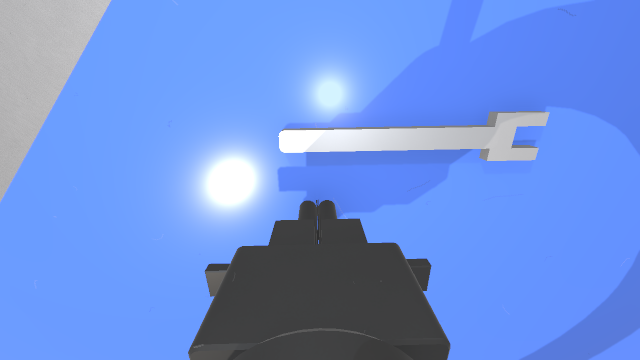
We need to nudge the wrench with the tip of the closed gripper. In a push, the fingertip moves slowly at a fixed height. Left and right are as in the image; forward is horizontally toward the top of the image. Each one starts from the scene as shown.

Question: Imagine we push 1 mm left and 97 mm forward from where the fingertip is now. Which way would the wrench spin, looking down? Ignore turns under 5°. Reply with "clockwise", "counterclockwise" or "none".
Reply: clockwise

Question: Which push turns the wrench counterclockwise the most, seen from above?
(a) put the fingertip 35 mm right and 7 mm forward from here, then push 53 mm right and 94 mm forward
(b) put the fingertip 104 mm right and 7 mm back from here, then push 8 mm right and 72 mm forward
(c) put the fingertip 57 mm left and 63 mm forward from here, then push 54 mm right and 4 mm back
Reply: (b)

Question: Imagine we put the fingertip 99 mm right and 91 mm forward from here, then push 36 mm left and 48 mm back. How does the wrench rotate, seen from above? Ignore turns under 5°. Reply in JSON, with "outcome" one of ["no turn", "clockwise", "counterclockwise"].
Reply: {"outcome": "clockwise"}

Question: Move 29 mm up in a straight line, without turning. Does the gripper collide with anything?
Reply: No.

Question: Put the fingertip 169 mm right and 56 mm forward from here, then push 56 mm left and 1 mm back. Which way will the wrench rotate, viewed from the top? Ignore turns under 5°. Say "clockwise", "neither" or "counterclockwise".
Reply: neither

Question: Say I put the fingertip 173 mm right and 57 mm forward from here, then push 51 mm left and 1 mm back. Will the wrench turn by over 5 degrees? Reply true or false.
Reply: false
